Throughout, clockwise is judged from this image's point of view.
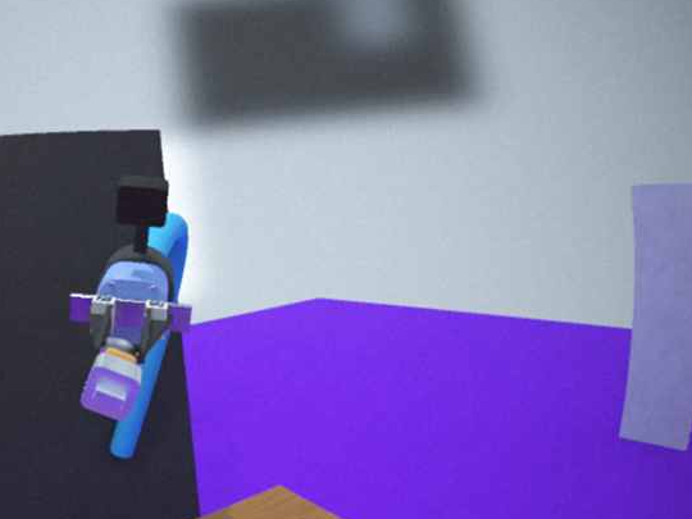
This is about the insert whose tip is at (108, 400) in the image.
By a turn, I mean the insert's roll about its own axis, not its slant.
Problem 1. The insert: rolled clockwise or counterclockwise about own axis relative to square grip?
clockwise

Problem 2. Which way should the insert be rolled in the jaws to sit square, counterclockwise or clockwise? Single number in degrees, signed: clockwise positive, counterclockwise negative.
-17
